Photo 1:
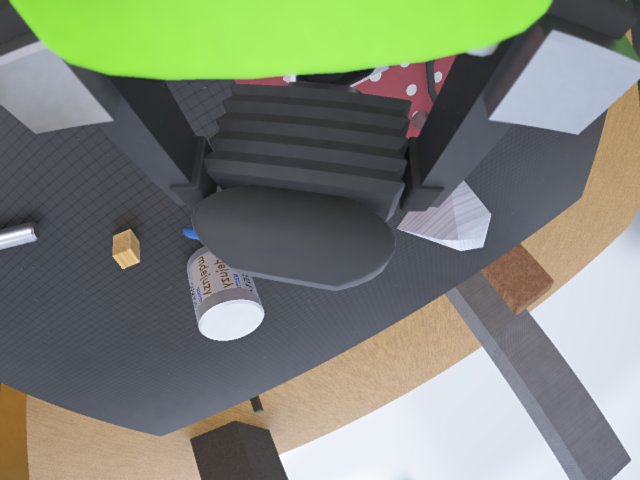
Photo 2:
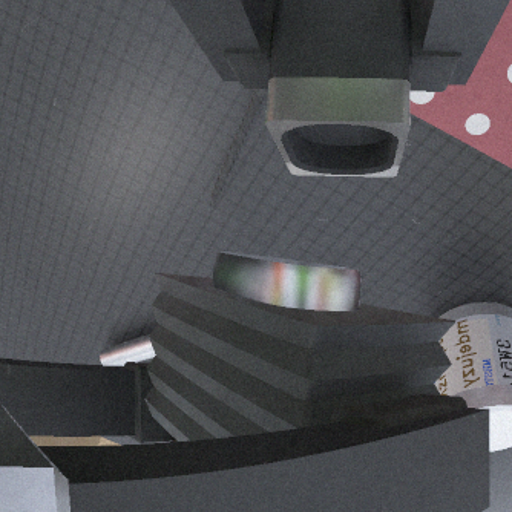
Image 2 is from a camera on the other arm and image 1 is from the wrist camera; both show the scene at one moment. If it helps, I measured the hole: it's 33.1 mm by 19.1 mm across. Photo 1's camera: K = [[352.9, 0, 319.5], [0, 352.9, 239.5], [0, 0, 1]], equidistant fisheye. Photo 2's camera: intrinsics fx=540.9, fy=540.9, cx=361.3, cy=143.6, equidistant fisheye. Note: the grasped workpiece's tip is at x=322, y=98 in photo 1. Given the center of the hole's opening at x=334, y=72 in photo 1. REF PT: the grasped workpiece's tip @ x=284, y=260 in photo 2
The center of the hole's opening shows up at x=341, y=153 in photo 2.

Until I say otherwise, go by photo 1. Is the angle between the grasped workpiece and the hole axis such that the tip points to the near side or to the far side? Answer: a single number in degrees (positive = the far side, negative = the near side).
-0.7

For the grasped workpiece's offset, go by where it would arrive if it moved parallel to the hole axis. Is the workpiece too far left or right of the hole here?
left

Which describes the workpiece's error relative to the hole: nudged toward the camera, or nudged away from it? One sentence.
It's nudged toward the camera.

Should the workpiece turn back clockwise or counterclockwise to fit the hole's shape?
counterclockwise

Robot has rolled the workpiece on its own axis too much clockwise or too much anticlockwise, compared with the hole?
clockwise

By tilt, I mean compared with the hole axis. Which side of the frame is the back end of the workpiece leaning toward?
Left

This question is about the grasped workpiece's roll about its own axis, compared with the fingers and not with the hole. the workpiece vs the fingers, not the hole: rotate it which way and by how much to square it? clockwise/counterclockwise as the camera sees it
clockwise, 4.4°
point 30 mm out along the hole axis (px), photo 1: x=331, y=134
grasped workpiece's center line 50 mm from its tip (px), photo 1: x=293, y=237
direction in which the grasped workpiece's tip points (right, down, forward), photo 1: [0.18, -0.96, 0.23]
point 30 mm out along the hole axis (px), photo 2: x=336, y=312
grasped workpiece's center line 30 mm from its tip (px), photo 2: x=269, y=421
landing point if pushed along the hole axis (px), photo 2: x=289, y=146
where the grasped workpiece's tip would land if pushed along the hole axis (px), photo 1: x=325, y=55

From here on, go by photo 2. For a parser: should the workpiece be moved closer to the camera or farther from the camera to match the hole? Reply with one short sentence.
It should be moved farther from the camera.

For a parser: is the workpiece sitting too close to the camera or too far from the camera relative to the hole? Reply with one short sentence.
It is too close to the camera.

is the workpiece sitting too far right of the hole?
no
